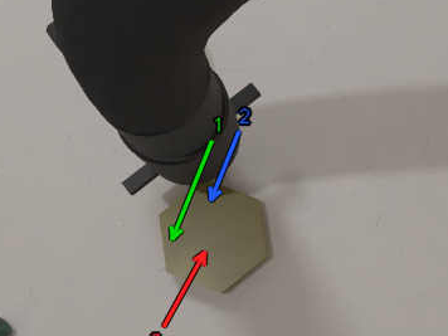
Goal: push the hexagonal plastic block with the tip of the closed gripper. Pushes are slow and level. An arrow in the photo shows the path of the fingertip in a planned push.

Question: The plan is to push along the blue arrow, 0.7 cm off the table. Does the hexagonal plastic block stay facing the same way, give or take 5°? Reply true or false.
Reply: false
